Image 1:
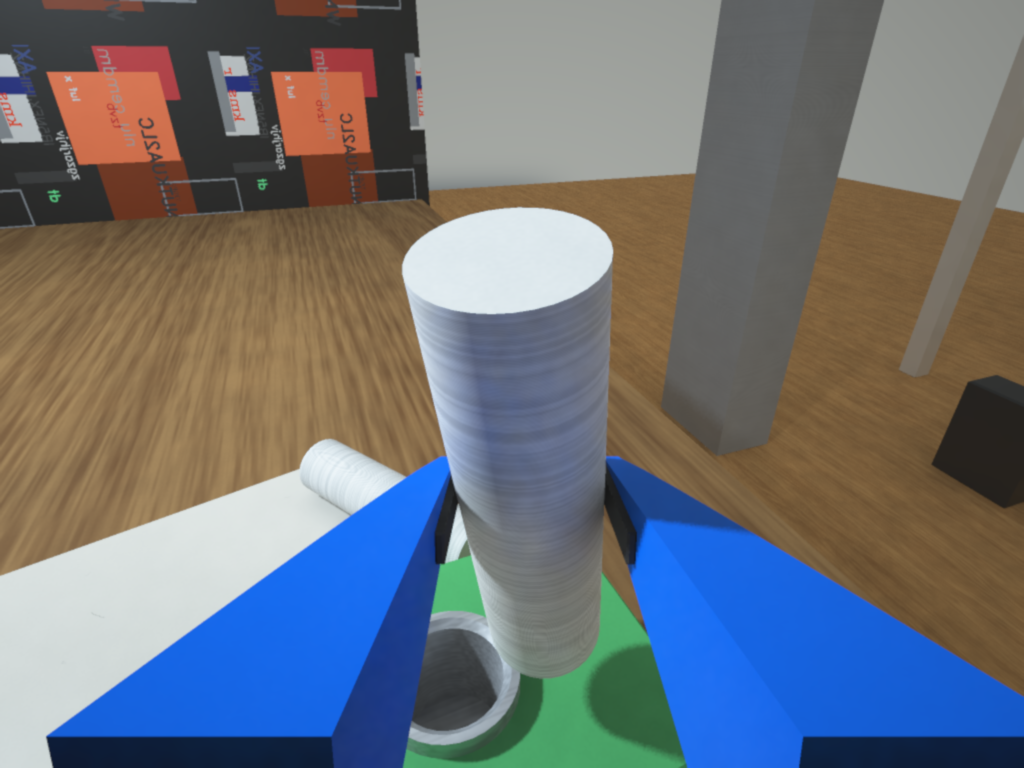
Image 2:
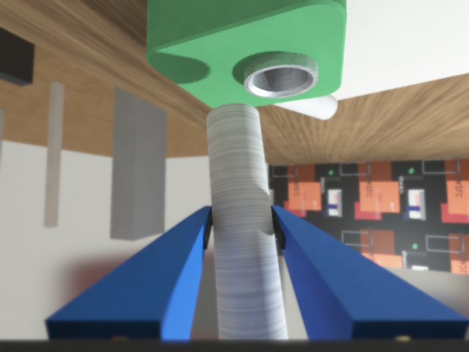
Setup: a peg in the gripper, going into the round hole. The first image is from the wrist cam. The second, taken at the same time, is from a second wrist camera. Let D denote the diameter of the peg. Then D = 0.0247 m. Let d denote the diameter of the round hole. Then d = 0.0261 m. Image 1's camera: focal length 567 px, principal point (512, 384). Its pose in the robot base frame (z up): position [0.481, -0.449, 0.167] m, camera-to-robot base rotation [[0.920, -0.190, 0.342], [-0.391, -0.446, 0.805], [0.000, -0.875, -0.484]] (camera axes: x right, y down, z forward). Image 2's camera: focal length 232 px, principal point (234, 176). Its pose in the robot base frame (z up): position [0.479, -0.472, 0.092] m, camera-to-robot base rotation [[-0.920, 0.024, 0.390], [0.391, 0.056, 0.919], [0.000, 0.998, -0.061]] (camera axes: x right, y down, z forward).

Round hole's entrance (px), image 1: (448, 670)
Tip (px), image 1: (544, 620)
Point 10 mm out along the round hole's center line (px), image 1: (446, 642)
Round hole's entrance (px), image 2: (279, 84)
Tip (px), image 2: (232, 118)
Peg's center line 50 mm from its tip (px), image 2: (242, 226)
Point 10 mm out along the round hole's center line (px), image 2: (280, 104)
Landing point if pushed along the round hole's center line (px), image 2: (232, 85)
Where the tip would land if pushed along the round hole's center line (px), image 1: (542, 666)
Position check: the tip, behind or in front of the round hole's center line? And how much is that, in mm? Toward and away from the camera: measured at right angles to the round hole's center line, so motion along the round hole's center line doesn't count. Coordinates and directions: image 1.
Behind, 0.1 mm
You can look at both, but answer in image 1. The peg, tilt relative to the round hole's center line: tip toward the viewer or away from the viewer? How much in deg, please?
Away, 12.3°
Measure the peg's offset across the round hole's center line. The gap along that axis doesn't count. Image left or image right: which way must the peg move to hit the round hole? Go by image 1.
Image left
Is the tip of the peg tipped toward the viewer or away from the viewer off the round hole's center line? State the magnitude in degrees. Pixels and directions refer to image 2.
Away, 12.1°
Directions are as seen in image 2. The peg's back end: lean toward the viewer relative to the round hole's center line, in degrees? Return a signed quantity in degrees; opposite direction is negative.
12.1
